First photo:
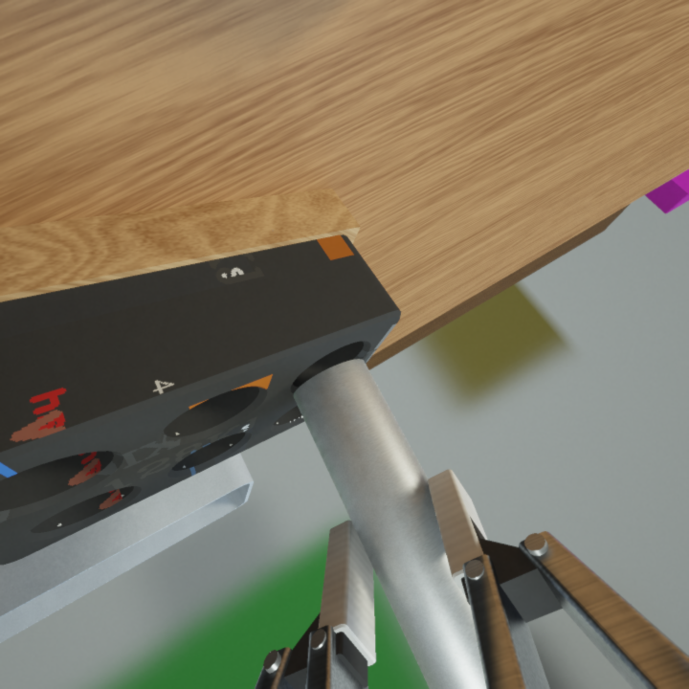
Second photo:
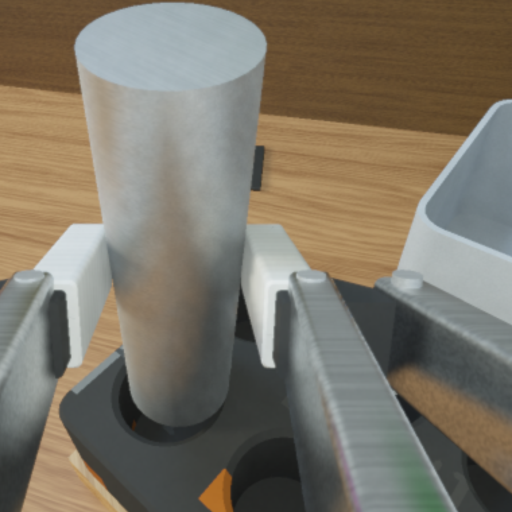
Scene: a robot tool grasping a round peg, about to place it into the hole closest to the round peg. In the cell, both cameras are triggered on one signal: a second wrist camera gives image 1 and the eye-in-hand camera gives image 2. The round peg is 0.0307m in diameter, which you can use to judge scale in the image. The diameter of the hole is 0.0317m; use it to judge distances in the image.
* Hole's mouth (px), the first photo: (331, 368)
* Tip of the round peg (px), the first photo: (329, 379)
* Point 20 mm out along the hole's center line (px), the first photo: (358, 413)
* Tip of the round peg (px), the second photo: (179, 379)
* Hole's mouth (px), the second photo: (168, 390)
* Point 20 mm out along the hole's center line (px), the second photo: (161, 355)
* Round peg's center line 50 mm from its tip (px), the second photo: (176, 273)
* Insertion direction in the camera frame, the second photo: [0.07, 0.68, 0.73]
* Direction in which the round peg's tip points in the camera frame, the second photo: [0.00, 0.68, 0.73]
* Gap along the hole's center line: 2.5 mm
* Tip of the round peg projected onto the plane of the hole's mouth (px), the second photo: (180, 383)
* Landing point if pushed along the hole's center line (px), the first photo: (326, 374)

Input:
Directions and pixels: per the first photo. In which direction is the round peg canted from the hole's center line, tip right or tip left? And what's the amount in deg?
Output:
Right, 3.9°

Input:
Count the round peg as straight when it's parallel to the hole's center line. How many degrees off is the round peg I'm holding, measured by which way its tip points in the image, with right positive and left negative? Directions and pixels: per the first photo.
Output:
3.9°

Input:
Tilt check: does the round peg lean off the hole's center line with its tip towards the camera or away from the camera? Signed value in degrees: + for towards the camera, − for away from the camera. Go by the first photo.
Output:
1.0

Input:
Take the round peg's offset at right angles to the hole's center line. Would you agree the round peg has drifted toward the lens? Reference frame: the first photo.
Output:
No

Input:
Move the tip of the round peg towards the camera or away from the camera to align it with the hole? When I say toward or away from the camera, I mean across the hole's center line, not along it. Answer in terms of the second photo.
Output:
Towards

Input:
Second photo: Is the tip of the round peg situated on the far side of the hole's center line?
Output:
Yes
